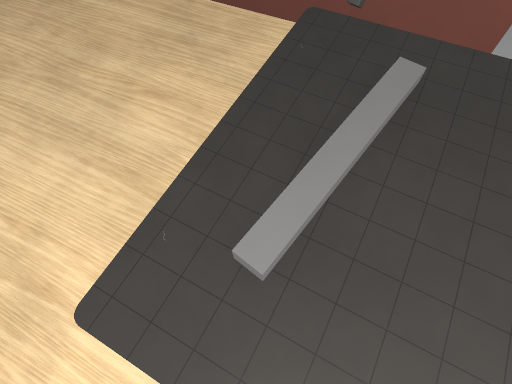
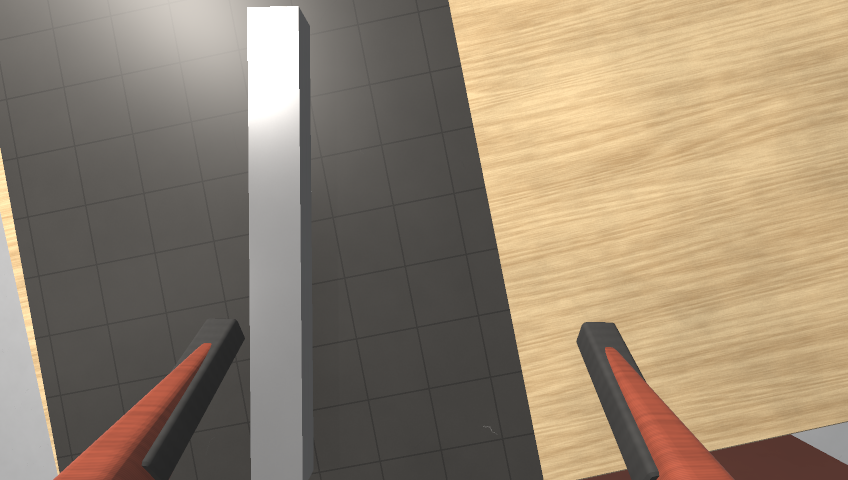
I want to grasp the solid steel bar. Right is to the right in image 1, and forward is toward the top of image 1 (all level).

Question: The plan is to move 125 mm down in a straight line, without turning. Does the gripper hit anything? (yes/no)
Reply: yes
